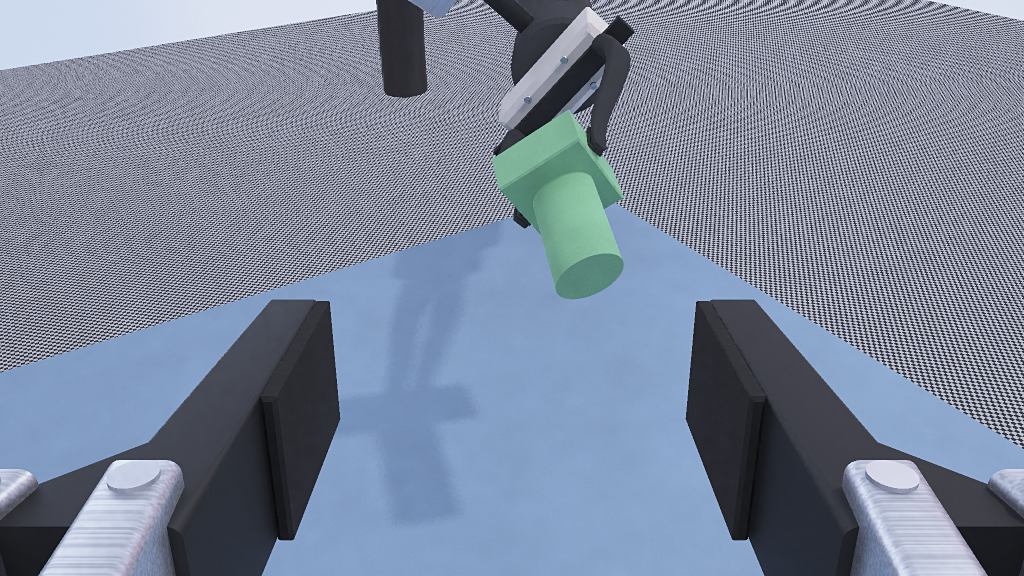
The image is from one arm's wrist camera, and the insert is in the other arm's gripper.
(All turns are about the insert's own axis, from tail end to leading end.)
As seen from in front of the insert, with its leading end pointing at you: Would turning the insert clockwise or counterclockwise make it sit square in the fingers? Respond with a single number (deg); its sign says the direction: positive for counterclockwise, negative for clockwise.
16
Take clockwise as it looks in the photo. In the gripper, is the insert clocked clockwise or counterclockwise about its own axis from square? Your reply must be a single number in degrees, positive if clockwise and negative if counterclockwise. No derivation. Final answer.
16
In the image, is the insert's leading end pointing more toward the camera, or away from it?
Toward
